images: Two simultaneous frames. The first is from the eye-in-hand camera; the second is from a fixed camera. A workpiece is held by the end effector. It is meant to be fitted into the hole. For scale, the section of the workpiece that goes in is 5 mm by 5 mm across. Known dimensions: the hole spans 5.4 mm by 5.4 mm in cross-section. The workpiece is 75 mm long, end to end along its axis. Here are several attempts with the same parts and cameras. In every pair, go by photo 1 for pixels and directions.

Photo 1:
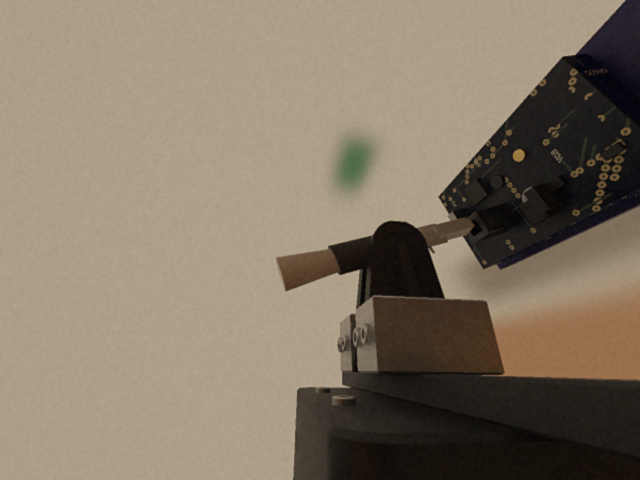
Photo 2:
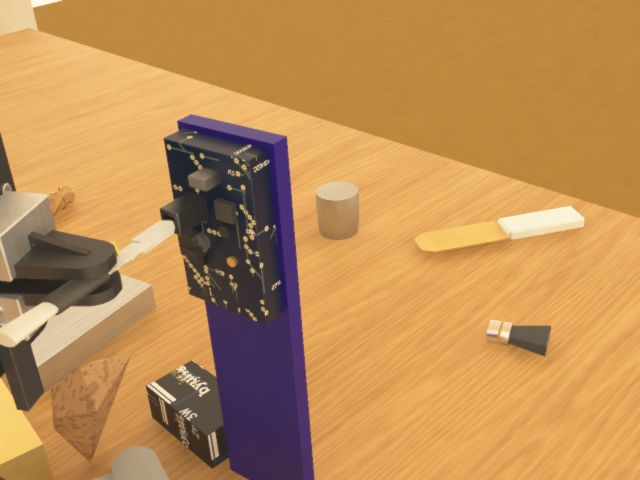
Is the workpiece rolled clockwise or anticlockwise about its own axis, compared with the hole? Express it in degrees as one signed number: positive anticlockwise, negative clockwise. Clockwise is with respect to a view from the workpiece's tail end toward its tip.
+12

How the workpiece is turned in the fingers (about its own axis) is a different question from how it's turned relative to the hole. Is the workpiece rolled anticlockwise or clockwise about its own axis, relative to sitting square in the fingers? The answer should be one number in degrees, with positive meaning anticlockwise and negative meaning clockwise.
+12

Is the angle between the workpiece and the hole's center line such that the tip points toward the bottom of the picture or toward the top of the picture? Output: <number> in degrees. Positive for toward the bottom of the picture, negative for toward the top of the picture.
+2

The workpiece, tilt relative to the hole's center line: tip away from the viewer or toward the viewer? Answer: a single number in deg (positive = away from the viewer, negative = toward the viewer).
+2
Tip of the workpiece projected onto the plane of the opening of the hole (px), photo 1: (471, 224)

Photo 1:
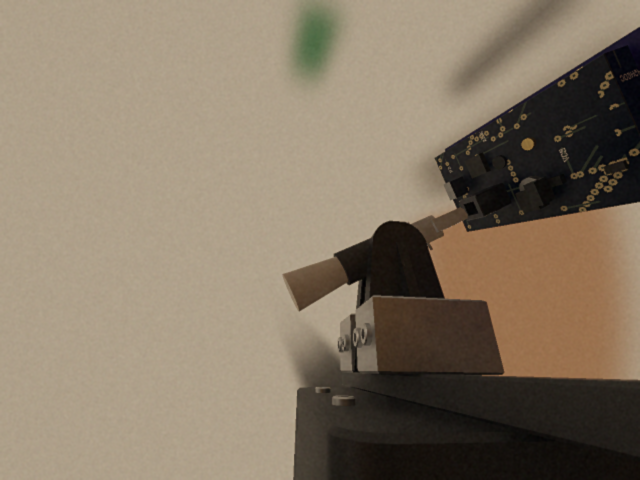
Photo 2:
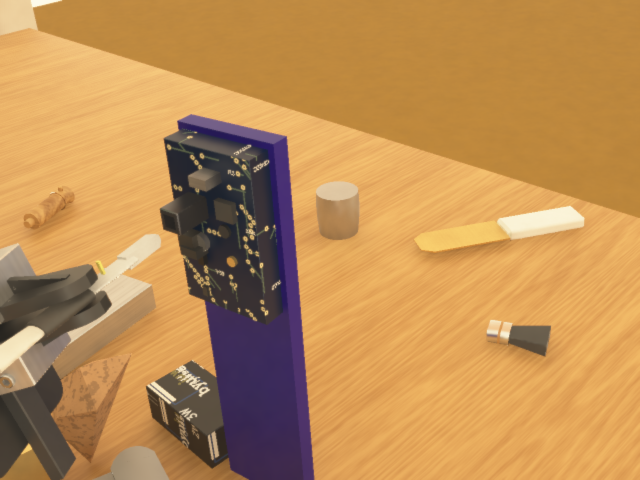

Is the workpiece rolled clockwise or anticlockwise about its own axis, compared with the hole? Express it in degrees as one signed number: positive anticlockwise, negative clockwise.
+12

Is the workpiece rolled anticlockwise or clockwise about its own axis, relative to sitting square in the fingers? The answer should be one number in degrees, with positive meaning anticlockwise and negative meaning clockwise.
-8

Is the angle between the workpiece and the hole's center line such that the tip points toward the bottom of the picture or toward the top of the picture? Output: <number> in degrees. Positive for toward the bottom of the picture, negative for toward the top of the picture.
+1

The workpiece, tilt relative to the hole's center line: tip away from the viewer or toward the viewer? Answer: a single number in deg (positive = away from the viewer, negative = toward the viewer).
+5
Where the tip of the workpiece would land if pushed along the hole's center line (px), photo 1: (476, 207)

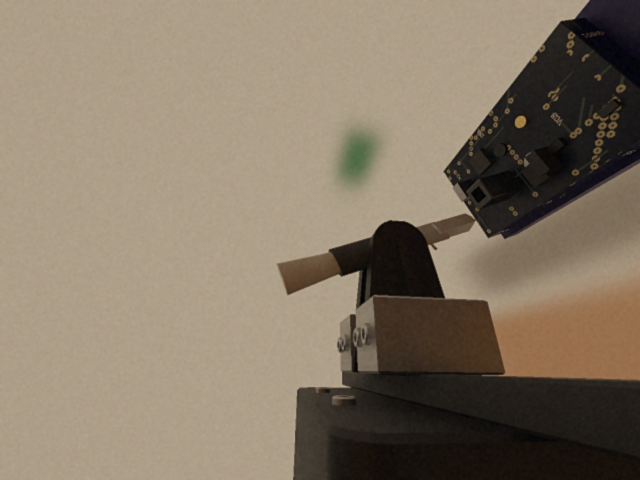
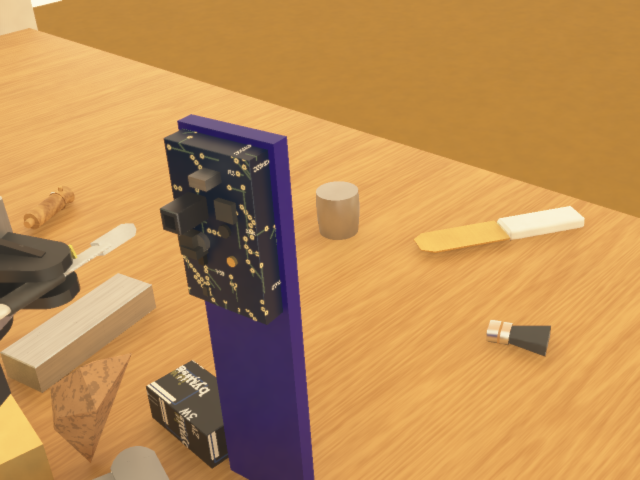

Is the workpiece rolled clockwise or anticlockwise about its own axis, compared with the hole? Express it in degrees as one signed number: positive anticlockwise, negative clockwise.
+19

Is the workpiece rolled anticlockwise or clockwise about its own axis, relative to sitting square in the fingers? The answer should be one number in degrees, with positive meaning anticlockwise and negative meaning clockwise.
+19

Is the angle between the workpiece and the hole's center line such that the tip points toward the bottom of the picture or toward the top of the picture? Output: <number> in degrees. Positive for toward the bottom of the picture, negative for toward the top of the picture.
+1

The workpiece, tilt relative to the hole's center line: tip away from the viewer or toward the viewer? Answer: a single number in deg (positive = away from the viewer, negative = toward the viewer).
+1
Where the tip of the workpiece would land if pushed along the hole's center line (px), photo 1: (491, 214)

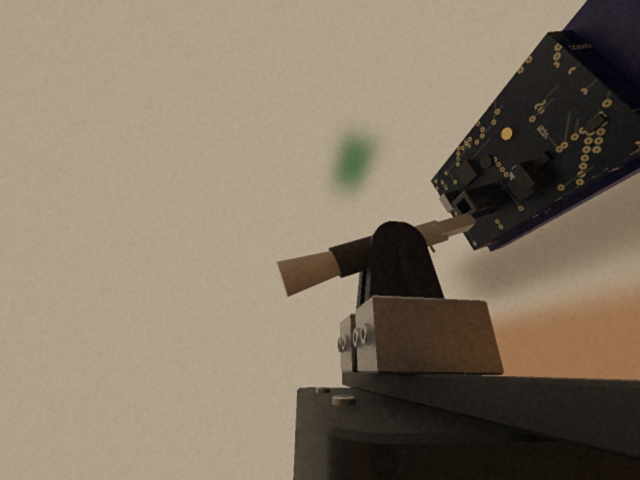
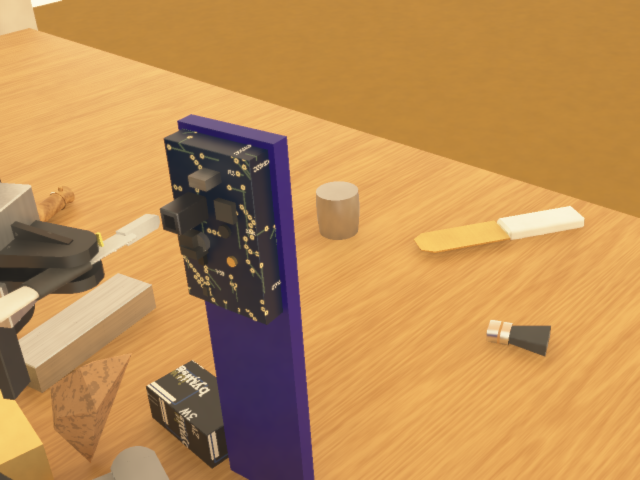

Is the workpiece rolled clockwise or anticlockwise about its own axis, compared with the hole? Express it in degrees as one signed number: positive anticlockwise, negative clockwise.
+6

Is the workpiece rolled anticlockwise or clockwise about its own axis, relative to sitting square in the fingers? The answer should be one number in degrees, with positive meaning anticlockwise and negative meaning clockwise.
+6

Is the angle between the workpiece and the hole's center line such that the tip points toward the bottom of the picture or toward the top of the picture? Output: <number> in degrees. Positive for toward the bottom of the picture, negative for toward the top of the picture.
0

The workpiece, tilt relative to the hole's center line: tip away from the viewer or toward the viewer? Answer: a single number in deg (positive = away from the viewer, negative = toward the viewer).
0
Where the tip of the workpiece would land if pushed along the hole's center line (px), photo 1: (472, 220)

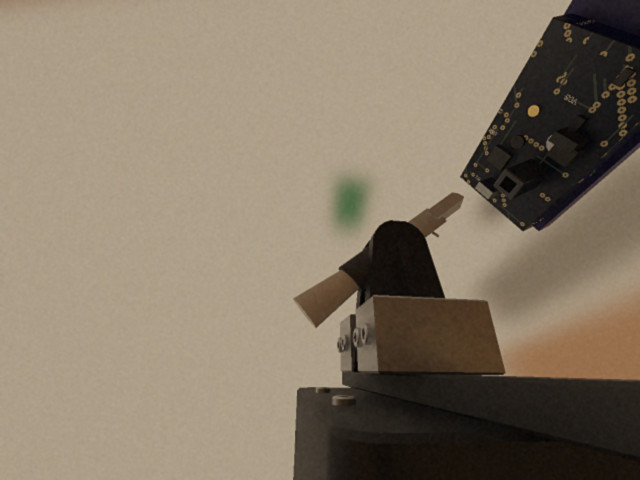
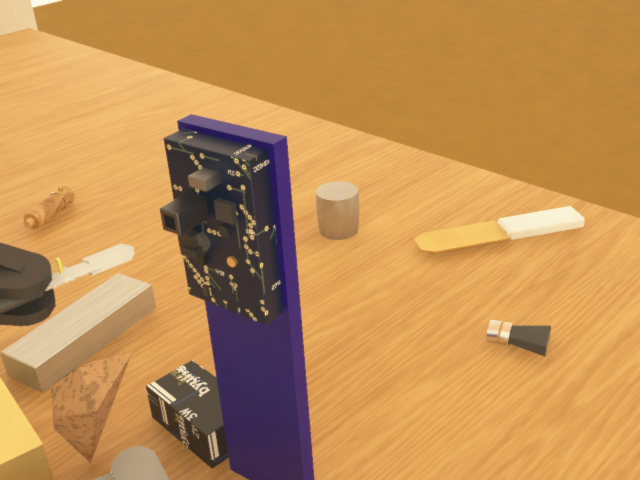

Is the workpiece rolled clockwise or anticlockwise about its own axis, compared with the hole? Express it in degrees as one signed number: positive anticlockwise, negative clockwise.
+9

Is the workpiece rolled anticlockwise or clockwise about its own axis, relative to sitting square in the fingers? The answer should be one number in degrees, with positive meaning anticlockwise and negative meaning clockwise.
+21

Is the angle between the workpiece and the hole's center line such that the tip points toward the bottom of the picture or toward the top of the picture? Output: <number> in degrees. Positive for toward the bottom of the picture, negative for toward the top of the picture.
-11

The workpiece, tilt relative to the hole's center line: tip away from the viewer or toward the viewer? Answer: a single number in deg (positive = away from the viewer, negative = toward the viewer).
+2
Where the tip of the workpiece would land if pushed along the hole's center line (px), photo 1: (499, 180)

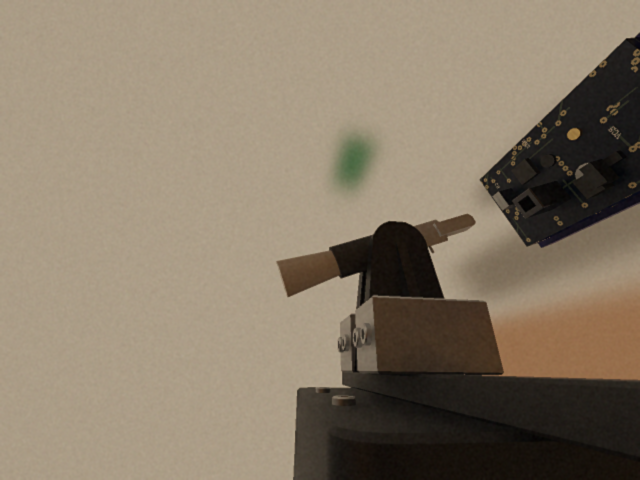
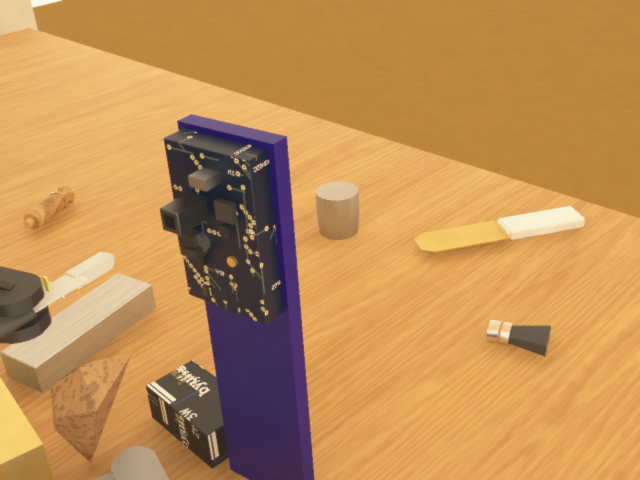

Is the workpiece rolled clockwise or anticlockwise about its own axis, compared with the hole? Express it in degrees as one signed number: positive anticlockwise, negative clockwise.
0

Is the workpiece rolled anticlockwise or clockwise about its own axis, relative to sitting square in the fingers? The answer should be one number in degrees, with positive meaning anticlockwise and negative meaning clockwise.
0

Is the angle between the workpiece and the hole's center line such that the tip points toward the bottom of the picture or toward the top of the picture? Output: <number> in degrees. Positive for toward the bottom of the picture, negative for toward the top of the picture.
0

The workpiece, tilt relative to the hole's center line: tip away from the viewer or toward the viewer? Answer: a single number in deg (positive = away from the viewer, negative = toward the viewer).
0
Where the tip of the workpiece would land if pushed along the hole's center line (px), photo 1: (526, 203)
